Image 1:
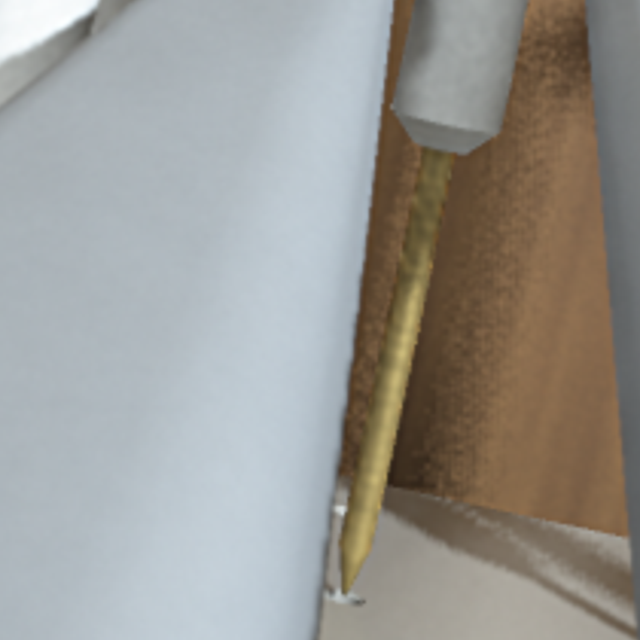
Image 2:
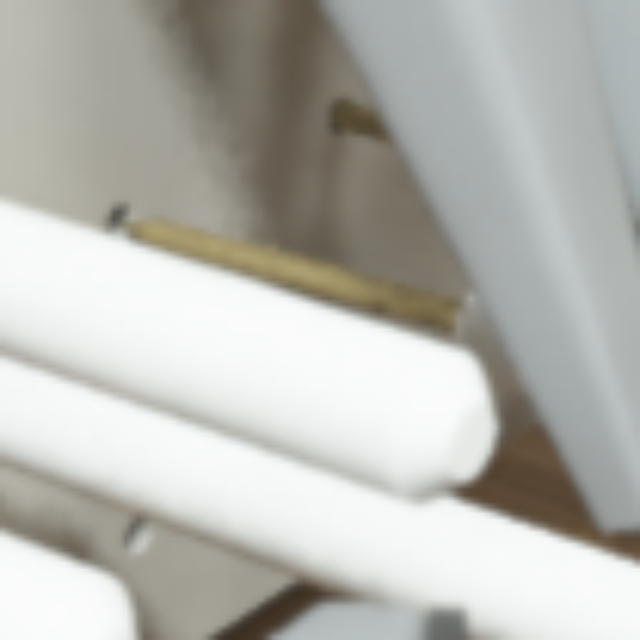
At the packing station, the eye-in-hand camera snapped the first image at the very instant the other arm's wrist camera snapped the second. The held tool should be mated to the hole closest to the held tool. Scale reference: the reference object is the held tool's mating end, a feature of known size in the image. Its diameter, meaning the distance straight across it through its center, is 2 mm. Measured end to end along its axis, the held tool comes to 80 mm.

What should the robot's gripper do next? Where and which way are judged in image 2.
It's lined up and straight, so push it straight in.

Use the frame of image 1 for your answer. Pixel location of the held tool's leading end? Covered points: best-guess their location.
x=344, y=594

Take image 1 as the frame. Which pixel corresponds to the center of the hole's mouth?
x=342, y=596

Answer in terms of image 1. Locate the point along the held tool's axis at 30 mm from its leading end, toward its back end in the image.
x=448, y=108

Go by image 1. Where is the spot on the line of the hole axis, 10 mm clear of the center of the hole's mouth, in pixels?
x=378, y=433

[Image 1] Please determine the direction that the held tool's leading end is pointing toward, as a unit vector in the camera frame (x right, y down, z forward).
[-0.21, 0.98, -0.02]

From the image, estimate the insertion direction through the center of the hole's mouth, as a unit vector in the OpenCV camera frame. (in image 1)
[-0.21, 0.98, -0.06]

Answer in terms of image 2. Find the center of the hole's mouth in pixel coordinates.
x=120, y=224

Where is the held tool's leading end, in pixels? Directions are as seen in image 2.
x=121, y=224

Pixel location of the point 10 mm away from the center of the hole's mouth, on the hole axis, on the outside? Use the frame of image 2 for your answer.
x=241, y=263

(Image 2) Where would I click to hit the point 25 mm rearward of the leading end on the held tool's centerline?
x=436, y=311

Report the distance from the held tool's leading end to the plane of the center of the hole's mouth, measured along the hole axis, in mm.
0.2 mm

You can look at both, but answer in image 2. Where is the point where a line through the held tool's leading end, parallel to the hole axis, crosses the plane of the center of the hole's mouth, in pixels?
x=119, y=224

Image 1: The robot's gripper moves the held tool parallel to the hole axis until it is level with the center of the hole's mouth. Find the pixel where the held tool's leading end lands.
x=343, y=597
